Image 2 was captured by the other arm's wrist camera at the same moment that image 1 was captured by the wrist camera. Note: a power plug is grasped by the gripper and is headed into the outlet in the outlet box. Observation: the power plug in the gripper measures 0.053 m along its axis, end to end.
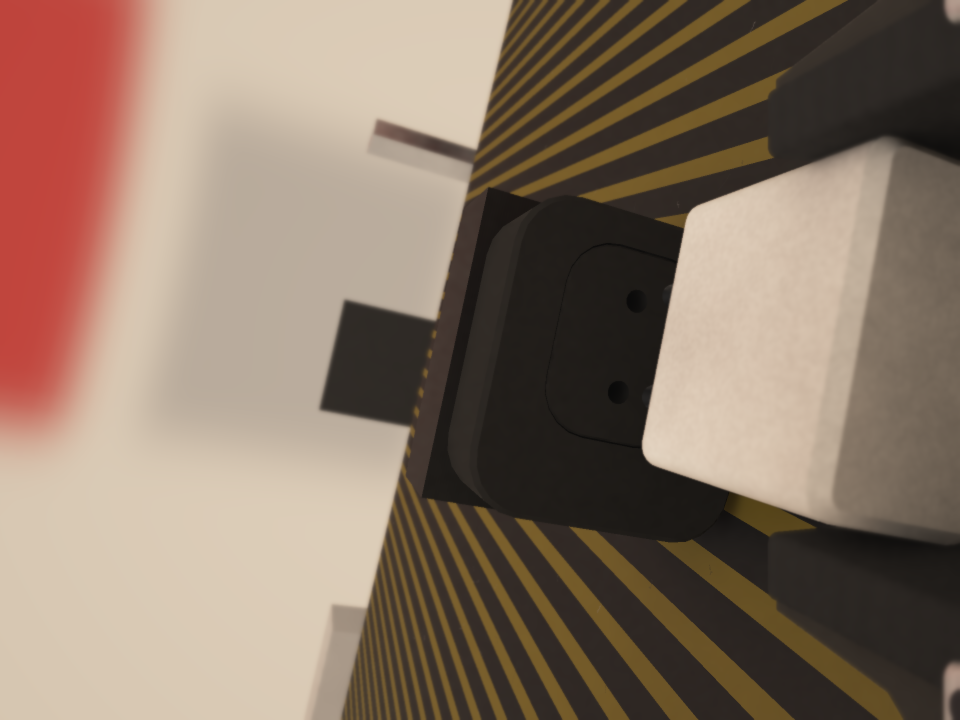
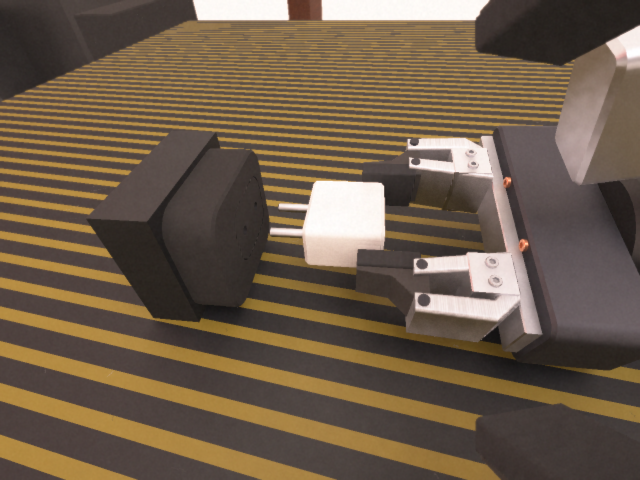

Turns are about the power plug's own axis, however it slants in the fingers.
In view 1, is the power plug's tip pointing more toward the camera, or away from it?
Away
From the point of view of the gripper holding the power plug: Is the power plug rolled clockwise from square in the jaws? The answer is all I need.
Yes
